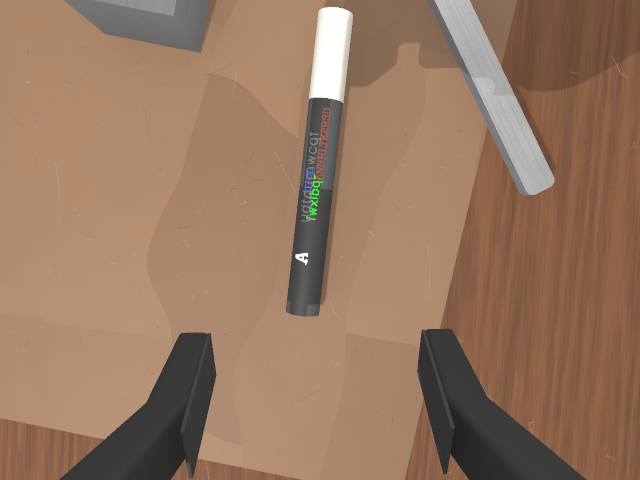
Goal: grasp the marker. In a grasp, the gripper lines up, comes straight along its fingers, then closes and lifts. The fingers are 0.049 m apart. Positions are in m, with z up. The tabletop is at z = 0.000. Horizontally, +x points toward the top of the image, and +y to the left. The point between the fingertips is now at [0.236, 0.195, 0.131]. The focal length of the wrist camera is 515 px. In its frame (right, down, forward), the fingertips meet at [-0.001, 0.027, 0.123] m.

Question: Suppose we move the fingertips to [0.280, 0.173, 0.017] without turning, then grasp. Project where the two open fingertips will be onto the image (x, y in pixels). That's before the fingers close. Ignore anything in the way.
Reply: [309, 185] and [417, 184]

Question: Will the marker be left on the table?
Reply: Yes.

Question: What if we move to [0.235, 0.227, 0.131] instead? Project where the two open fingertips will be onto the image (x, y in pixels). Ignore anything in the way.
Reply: [80, 358] and [286, 355]

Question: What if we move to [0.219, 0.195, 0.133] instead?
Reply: [212, 428] and [420, 424]

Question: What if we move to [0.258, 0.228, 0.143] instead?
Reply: [46, 268] and [278, 265]

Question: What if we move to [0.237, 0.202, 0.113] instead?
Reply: [199, 332] and [379, 329]

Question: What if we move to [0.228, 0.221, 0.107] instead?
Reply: [140, 358] and [312, 355]
